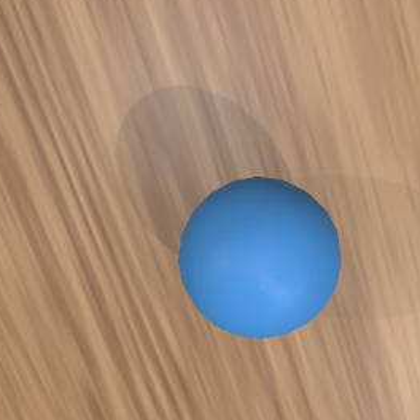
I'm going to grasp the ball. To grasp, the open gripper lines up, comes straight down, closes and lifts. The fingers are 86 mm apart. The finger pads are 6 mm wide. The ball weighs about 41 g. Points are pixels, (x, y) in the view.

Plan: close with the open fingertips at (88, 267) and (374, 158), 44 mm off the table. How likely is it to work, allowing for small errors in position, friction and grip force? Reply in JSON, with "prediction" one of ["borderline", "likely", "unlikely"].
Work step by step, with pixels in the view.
Way in: clear.
Between the pads: nothing. They close 2 mm to the side of it.
Answer: {"prediction": "unlikely"}
